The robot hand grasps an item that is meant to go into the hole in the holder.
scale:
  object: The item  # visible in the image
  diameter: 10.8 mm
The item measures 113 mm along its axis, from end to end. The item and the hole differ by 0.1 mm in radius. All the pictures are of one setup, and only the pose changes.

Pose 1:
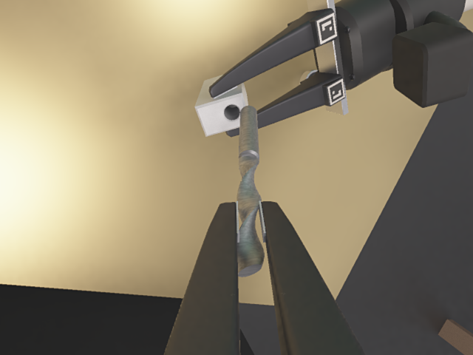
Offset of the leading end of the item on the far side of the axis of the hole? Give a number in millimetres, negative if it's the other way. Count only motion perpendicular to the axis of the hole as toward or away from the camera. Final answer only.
-2.5
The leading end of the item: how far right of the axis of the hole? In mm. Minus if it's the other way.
11.1
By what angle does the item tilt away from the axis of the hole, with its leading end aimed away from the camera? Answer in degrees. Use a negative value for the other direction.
-8
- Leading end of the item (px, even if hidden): (248, 112)
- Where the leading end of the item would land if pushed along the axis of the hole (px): (248, 108)
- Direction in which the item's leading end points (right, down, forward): [0.03, -0.66, 0.75]

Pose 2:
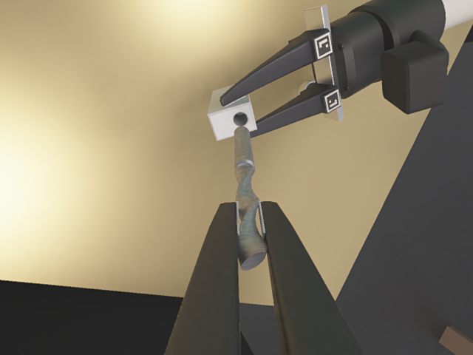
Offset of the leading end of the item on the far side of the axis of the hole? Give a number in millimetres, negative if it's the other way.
0.0
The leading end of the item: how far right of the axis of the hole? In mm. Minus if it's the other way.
0.0
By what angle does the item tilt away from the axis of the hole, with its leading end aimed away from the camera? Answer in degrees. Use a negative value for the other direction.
0
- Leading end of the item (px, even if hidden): (241, 133)
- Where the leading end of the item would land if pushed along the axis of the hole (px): (240, 119)
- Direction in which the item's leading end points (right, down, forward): [-0.02, -0.51, 0.86]
